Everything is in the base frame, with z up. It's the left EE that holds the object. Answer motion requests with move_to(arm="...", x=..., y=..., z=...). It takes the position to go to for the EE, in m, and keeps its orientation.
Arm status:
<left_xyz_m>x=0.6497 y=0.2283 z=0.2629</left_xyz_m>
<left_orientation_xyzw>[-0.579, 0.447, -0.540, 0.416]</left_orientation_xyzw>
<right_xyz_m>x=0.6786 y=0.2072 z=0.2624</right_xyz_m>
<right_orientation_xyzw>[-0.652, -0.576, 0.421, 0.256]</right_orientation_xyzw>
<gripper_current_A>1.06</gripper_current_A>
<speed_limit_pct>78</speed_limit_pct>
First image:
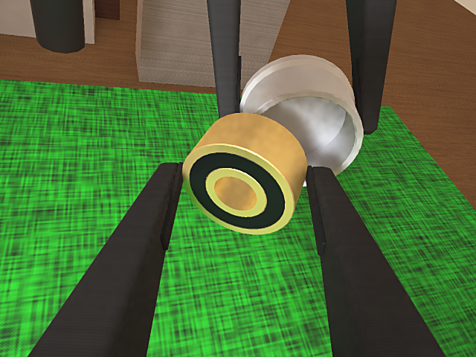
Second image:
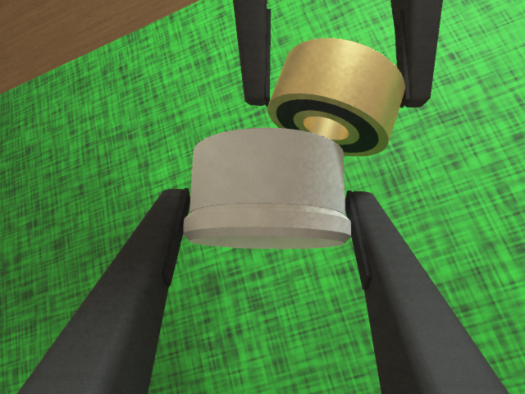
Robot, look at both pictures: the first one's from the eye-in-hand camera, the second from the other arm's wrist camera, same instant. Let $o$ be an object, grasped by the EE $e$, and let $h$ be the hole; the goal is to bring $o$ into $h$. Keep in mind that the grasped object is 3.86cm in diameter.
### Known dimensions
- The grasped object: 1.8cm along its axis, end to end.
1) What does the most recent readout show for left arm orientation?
[-0.579, 0.447, -0.540, 0.416]
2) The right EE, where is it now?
x=0.6786 y=0.2072 z=0.2624
